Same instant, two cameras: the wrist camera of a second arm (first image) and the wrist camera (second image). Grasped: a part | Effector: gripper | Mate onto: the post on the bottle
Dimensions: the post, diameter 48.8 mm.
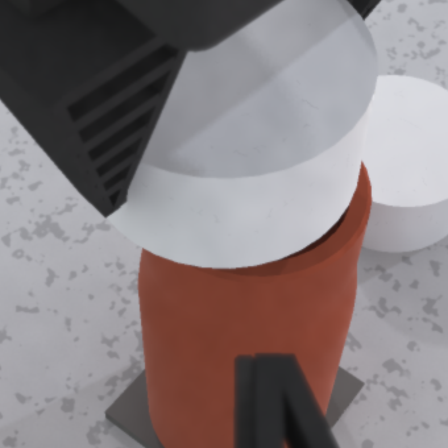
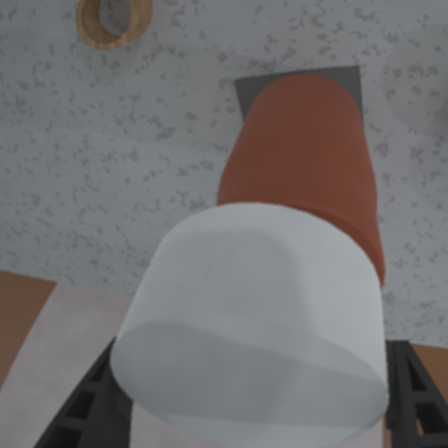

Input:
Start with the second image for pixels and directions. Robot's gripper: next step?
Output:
Tilt the part's rear end 2 degrees right, pivoting on its leading end. Move the part 6 mm right and 3 mm away from the camera. Then push it straight on.
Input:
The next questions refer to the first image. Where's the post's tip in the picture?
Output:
(256, 182)
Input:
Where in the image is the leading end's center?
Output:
(223, 154)
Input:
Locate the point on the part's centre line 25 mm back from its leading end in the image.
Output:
(223, 62)
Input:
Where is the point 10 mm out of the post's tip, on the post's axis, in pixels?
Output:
(258, 150)
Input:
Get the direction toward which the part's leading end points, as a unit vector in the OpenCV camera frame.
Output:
[-0.02, 0.56, 0.83]
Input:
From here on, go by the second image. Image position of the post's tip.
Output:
(291, 281)
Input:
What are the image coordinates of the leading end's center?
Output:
(263, 299)
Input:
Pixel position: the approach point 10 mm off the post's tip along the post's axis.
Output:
(288, 311)
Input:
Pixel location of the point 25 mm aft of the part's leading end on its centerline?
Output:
(246, 396)
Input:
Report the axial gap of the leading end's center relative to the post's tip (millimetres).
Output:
10 mm
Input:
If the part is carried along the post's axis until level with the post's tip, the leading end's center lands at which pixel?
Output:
(267, 269)
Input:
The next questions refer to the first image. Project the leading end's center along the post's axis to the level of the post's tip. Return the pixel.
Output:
(222, 186)
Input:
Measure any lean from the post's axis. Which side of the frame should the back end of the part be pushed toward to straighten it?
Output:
Right
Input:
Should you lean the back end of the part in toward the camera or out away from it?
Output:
away
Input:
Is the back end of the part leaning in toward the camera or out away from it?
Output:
toward
